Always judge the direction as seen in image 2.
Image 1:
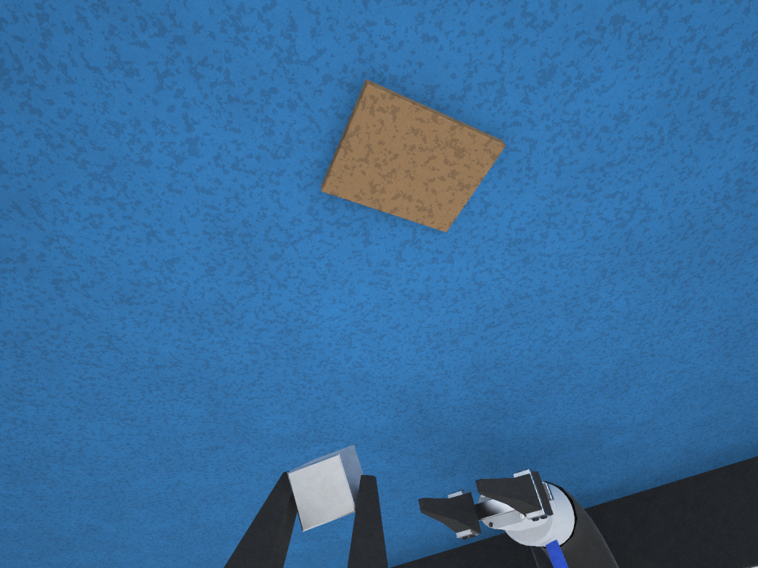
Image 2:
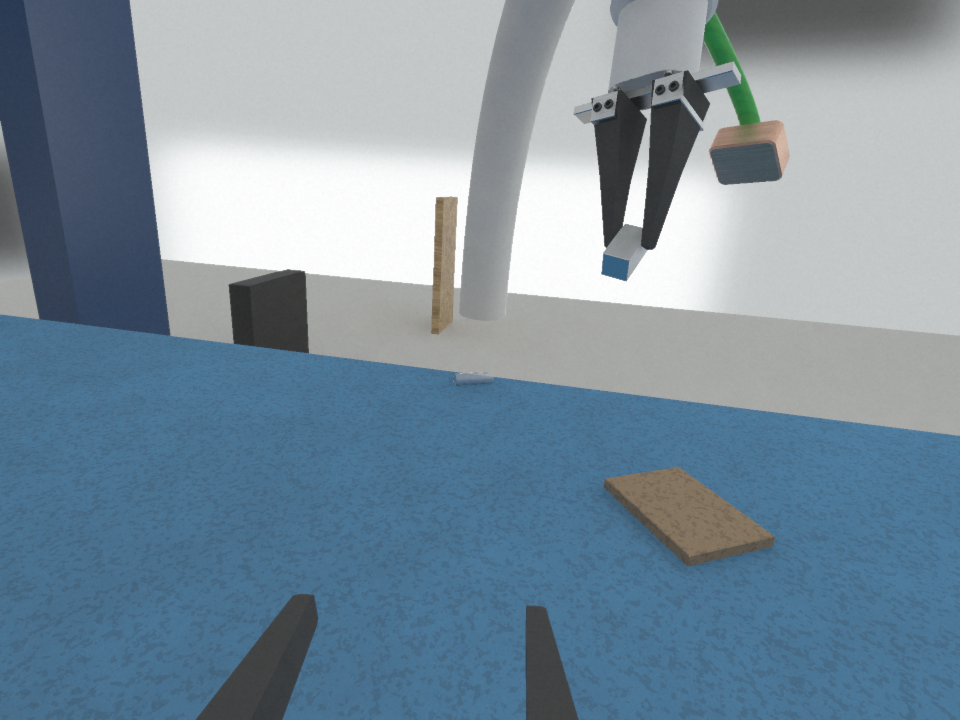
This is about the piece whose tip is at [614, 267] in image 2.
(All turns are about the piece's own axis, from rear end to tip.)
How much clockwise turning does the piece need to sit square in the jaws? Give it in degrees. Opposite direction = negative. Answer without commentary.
-22

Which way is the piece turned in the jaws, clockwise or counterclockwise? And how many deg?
22 degrees clockwise
